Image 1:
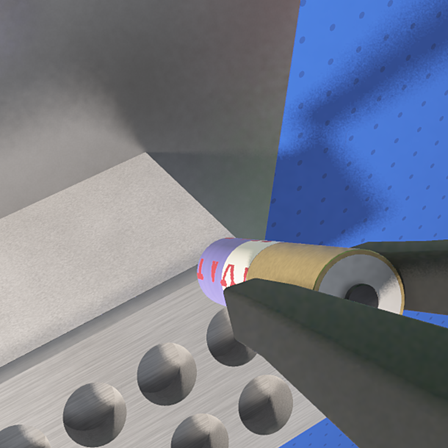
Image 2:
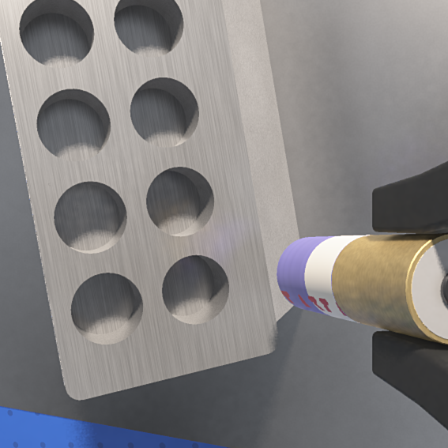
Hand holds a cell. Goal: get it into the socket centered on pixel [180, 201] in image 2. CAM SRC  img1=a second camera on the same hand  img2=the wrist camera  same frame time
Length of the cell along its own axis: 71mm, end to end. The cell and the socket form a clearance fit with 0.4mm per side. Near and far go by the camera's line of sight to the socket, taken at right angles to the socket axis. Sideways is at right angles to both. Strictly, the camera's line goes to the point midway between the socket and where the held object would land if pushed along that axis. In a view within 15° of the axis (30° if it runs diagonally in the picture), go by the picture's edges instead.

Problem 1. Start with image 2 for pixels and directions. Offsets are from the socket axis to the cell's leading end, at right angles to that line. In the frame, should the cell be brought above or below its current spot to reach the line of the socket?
Above
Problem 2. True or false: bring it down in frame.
False
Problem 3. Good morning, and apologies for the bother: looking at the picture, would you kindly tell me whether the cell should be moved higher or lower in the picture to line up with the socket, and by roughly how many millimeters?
Higher, by 18.0 mm
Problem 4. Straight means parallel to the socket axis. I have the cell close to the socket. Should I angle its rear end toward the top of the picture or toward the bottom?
Bottom
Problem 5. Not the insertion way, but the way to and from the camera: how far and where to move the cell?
34.4 mm closer to the camera
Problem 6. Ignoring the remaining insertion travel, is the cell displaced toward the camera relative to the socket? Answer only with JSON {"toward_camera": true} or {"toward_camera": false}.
{"toward_camera": false}
